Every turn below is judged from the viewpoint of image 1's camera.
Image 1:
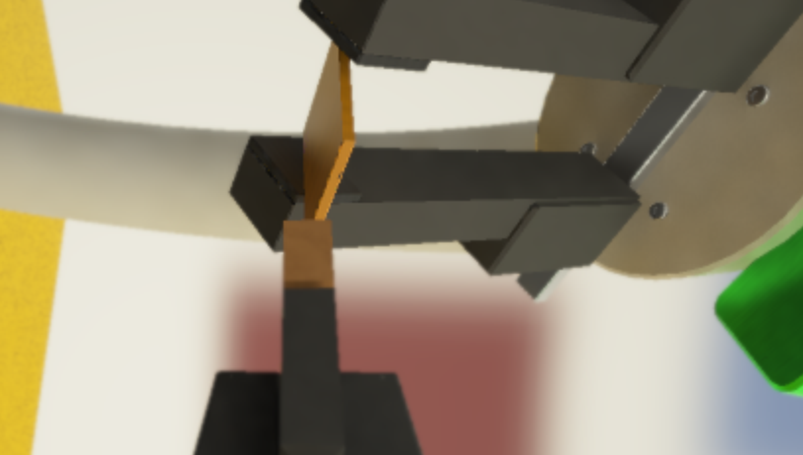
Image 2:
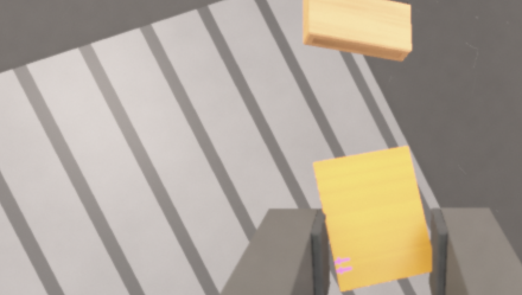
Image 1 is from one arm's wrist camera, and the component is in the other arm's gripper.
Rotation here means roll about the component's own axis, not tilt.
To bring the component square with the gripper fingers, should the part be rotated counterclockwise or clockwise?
clockwise
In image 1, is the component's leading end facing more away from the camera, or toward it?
toward
